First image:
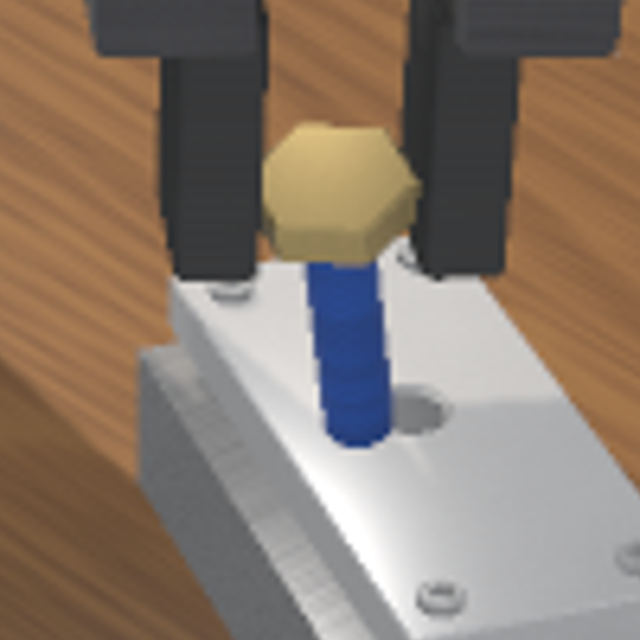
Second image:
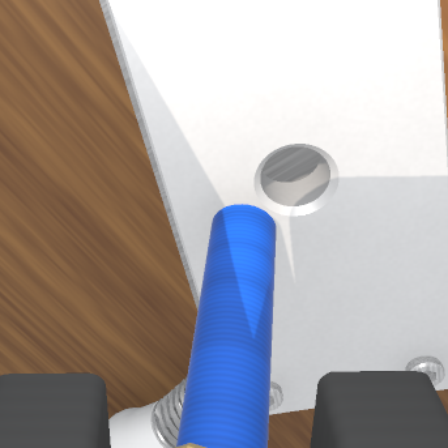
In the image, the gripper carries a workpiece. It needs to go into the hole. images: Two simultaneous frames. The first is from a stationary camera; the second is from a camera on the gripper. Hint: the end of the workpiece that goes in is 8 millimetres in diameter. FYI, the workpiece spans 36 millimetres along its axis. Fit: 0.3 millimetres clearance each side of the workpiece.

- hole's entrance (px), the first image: (408, 408)
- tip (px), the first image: (359, 422)
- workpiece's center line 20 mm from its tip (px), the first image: (344, 289)
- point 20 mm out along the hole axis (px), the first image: (415, 253)
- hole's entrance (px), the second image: (296, 181)
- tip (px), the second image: (243, 227)
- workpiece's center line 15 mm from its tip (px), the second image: (233, 331)
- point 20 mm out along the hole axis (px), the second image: (329, 293)
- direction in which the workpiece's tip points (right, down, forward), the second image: [0.16, -0.60, 0.78]
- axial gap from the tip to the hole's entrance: 2.1 mm
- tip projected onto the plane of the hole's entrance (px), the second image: (242, 217)
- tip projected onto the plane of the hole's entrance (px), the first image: (358, 438)
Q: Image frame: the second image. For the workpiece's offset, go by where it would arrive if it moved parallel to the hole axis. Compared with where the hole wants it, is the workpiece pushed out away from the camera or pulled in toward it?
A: Pushed out
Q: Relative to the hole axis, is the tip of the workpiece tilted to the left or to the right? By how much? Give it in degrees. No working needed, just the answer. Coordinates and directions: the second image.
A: 10° right
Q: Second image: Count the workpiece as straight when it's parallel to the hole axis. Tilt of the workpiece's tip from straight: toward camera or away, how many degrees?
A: Toward, 9°
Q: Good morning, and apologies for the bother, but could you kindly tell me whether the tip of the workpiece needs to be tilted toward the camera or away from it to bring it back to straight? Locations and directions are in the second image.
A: Away
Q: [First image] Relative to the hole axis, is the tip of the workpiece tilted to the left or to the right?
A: right
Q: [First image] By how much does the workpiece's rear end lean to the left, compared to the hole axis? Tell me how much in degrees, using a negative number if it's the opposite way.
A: +6
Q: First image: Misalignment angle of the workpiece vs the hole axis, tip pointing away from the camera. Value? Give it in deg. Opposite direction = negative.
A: +12
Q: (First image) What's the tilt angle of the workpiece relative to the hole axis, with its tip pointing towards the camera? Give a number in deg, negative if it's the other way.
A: -12
